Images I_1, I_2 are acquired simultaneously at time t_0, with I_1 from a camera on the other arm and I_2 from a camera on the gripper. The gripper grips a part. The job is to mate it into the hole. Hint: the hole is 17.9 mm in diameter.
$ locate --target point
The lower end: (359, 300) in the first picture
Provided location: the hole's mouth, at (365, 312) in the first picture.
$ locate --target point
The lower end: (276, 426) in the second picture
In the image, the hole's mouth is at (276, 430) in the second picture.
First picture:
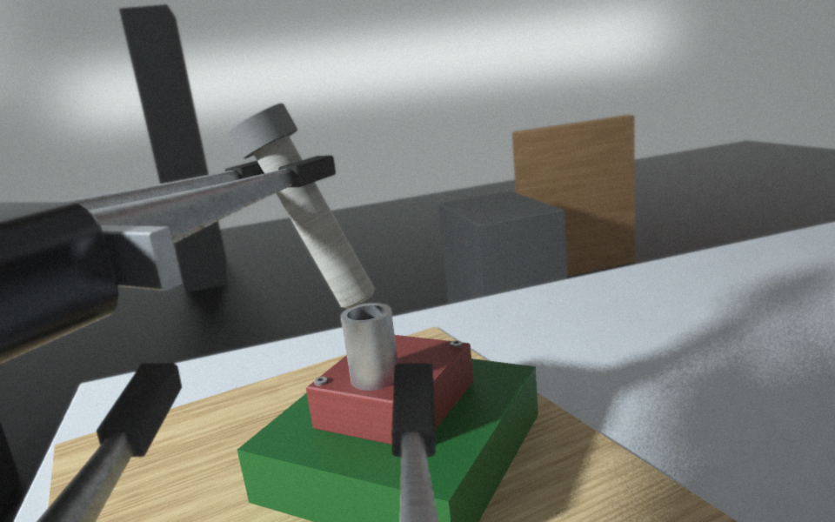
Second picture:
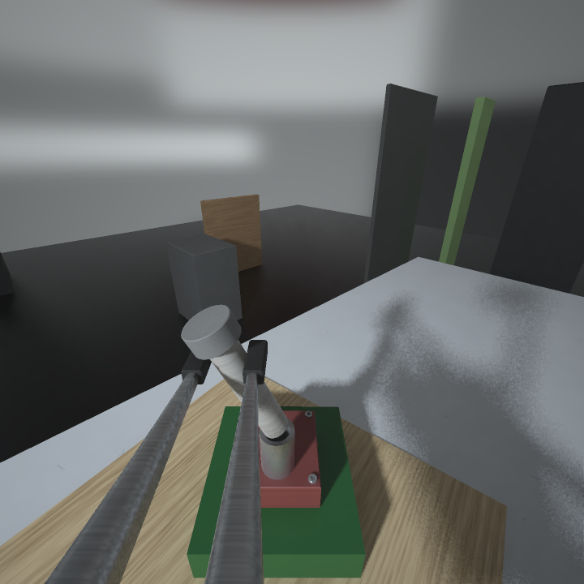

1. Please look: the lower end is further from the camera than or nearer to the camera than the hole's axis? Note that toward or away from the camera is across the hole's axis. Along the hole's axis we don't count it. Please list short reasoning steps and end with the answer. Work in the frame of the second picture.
The second picture: lower end at (276, 426), hole at (276, 430)
The first picture: lower end at (359, 300), hole at (365, 312)
Let g be the gap along the axis, d the offset away from the second picture's camera, and s the offset to the right in the second picture
s ≈ -0.2 mm
In the second picture it looks 1.9 mm out along the axis: 0.63 g + 0.77 d = 1.9
In the first picture it looks 6.0 mm out along the axis: 0.93 g + 0.31 d - 0.18 s = 6.0
Solving: g = 7.7 mm, d = -3.8 mm
Final answer: Nearer

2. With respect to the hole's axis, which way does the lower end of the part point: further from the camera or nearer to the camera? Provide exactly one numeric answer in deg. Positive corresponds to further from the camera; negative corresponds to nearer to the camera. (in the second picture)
5

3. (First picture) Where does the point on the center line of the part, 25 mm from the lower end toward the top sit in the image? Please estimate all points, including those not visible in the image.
(332, 253)

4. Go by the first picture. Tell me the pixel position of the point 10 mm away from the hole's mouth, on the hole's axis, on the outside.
(363, 292)

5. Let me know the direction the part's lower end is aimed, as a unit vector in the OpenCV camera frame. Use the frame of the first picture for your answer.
[0.46, 0.86, 0.21]

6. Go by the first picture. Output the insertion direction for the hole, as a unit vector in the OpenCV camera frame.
[0.11, 0.95, 0.30]

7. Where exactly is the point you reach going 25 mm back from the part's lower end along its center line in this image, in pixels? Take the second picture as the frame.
(261, 403)

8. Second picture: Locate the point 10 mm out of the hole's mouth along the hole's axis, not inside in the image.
(276, 419)

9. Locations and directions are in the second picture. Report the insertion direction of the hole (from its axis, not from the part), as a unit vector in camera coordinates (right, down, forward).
[0.00, 0.90, 0.43]

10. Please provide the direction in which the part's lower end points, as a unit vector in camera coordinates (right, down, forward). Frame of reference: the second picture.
[0.35, 0.79, 0.51]

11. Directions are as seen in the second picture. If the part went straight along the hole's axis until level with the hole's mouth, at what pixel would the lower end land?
(276, 435)

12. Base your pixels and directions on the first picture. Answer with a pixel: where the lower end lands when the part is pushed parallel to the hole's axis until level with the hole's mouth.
(361, 315)
